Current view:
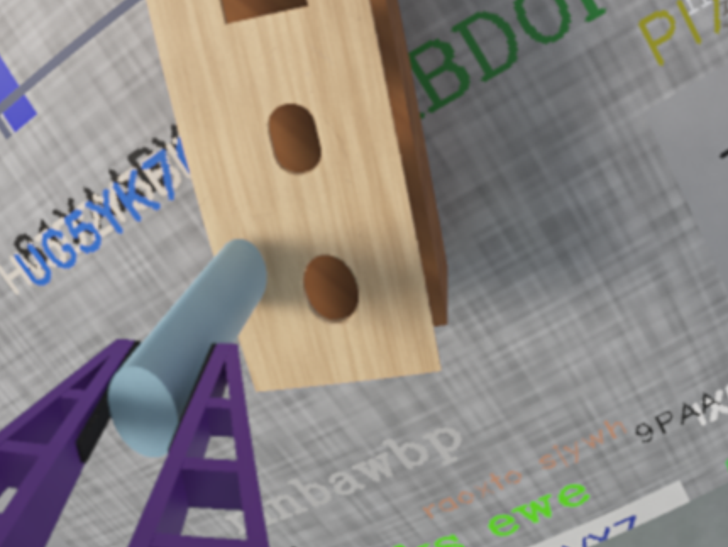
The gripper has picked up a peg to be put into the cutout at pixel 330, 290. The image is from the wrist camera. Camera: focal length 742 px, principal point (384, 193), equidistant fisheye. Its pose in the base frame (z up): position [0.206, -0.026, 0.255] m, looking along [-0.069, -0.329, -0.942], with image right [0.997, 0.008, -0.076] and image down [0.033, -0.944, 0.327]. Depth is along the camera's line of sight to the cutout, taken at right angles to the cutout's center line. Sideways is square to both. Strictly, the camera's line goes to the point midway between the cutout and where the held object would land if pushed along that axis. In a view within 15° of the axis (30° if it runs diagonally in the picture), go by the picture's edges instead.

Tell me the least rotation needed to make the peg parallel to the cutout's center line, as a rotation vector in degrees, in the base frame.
[4, 1, 0]
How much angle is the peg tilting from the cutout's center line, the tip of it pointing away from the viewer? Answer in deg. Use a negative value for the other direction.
3
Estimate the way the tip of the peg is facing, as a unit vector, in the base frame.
[0.01, -0.06, -1.00]
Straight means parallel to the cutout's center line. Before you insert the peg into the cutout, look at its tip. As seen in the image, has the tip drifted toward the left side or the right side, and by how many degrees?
The right side, 2 degrees
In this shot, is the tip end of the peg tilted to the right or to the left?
It's tilted to the right.
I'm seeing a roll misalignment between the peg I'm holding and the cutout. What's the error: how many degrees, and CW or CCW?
11° CW
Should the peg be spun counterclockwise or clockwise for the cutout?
Counterclockwise
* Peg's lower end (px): (241, 273)
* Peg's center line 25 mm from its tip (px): (208, 320)
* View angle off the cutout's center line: 28°
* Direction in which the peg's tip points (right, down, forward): [0.09, -0.27, 0.96]
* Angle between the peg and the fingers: 5°
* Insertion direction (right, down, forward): [0.08, -0.33, 0.94]
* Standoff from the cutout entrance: 1 mm
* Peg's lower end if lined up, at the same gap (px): (330, 292)
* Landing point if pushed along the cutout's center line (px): (242, 272)
